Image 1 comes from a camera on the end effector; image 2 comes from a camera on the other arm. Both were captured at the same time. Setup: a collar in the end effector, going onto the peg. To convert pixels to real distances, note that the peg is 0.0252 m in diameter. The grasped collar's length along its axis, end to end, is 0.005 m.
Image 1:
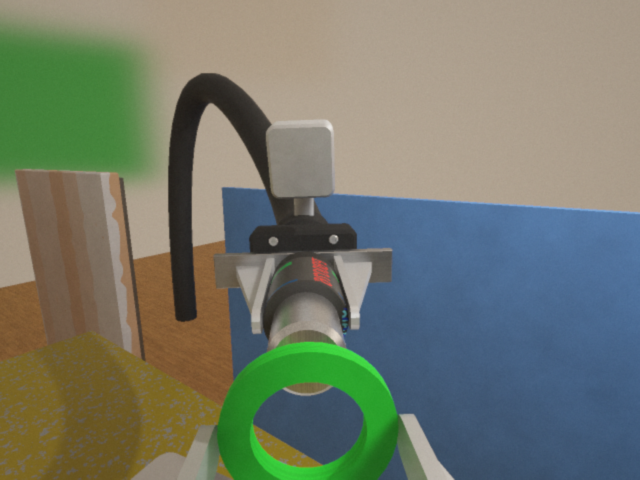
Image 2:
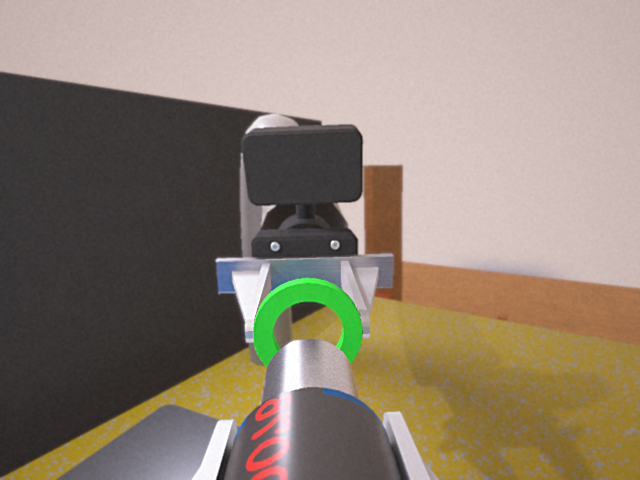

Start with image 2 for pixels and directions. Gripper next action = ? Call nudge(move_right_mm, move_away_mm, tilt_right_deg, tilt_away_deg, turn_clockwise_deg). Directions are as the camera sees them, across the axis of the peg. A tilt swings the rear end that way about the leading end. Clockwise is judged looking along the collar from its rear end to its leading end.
nudge(0.0, 0.0, 0, 0, 0)
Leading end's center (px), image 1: (308, 420)
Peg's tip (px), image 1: (307, 362)
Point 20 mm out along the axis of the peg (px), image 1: (308, 403)
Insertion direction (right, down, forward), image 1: [-0.05, -0.21, 0.98]
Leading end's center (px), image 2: (308, 334)
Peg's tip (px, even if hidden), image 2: (309, 375)
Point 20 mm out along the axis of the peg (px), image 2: (308, 343)
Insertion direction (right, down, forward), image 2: [0.05, 0.22, -0.97]
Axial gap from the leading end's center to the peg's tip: 2.6 cm
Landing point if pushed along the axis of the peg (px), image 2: (309, 375)
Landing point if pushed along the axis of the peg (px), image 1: (307, 362)
